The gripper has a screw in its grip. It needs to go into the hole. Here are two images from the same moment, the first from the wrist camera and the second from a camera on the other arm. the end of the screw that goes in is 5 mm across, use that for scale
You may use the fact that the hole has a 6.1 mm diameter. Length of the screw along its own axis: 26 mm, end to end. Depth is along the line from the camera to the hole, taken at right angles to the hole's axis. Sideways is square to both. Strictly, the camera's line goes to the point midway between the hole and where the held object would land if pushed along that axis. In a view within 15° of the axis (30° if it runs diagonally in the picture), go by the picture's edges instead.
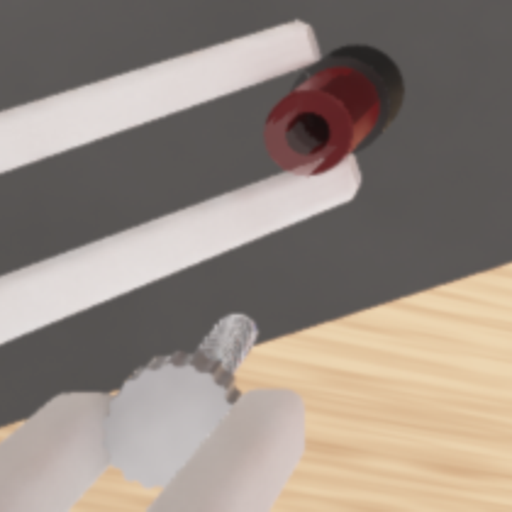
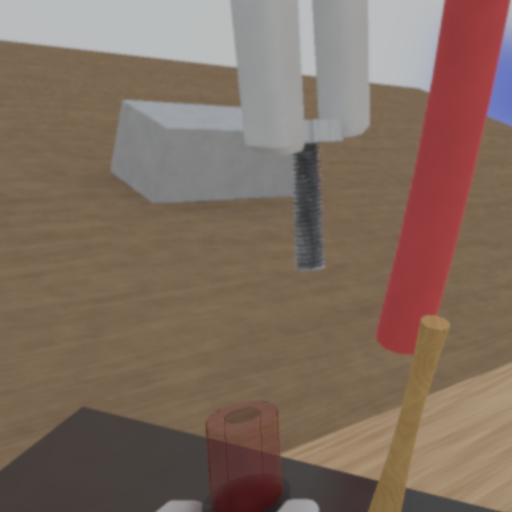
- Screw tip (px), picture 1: (235, 334)
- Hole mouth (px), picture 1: (307, 133)
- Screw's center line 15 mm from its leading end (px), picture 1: (199, 384)
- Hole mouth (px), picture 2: (242, 415)
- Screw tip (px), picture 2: (309, 268)
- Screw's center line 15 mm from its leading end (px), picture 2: (307, 181)
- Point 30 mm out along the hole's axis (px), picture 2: (232, 257)
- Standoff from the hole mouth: 0.0295 m
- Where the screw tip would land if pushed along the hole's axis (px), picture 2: (317, 428)
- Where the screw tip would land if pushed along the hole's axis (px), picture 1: (307, 249)
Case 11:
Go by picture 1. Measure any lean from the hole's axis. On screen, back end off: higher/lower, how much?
Higher, 3°
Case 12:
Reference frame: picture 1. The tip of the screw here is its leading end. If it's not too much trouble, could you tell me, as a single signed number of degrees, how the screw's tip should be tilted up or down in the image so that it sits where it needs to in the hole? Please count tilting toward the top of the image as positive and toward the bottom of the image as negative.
+3°
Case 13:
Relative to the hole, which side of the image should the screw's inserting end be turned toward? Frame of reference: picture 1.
Right
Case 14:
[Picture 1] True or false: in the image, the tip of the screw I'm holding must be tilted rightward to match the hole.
True
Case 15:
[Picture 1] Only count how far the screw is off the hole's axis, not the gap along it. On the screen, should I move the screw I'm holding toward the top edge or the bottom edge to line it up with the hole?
top
